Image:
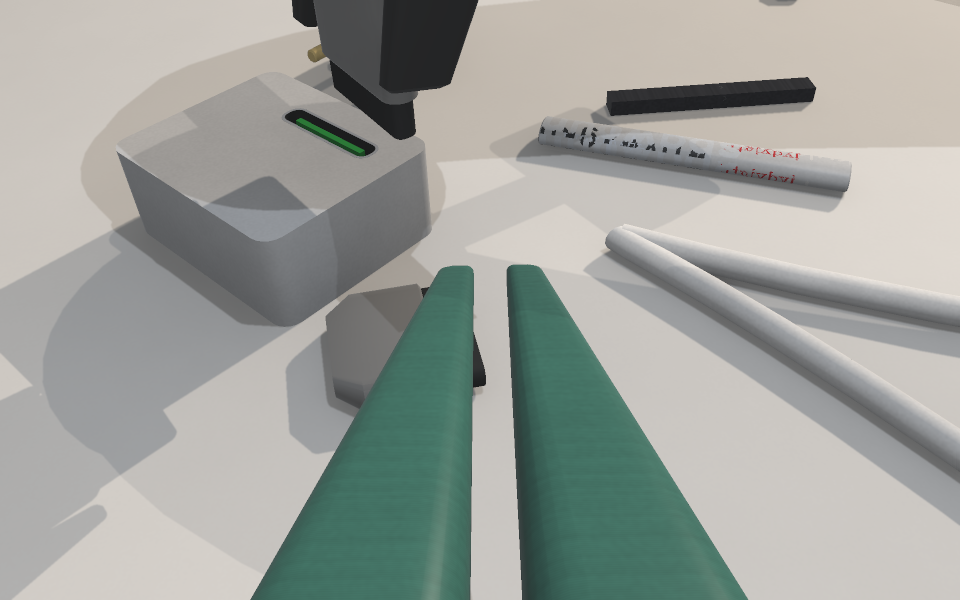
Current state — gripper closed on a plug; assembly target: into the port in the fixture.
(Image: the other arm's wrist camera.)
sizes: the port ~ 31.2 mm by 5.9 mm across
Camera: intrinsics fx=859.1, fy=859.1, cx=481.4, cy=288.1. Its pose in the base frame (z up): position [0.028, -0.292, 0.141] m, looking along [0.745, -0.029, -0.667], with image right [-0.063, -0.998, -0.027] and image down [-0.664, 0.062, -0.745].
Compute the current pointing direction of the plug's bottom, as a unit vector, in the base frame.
[0.03, -0.01, -1.00]

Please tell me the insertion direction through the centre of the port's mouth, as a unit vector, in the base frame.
[0.00, 0.00, -1.00]

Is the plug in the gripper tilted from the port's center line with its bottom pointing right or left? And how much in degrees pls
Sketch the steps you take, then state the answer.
Bottom at [373, 108]
20 mm back along its center line: [362, 28]
If it were straight, that would be at [363, 26]
The difference has a component of 1.0 px left
At about 4.67 px/mm, that's 1.0 / 4.67 = 0.2 mm
Its upper end leans asin(0.2 / 20) = 1° that way, so its bottom points right
Final answer: right, 1°

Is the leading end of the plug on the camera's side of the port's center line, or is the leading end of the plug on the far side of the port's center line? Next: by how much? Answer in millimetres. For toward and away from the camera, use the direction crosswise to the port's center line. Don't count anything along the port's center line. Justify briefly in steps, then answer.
Bottom at [373, 108], port at [328, 132]
Gap along the axis ≈ 14.2 mm
Pushed straight in, it lands at [380, 160]
Its miss has a component of 34.5 px towards the camera
Scale that way ≈ 2.16 px/mm
Offset = 34.5 / 2.16 = 16.0 mm
Final answer: camera's side, 16.0 mm

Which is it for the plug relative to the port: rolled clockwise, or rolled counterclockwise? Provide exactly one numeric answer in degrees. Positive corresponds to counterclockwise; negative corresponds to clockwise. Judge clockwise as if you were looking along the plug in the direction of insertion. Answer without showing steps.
-13

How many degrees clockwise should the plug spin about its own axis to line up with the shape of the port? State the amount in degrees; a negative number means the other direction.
-13

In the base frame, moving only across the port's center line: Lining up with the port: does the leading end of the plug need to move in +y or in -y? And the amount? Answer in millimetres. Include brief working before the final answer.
Move right ≈ -11.4 mm, along [0.13, -0.99, 0.00]
Move away from the camera ≈ 16.0 mm, along [0.99, 0.13, 0.00]
y: -11.4 × -0.99 + 16.0 × 0.13 = 13.4 mm
Final answer: +y, 13.4 mm

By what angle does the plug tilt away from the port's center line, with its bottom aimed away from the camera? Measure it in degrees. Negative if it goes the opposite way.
2

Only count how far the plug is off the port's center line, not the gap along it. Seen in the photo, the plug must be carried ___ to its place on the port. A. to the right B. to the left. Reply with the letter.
B

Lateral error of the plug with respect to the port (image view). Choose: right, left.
Right

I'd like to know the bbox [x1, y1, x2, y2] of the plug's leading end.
[334, 80, 415, 139]

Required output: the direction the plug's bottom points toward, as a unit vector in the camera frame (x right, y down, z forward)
[0.03, 0.72, 0.69]
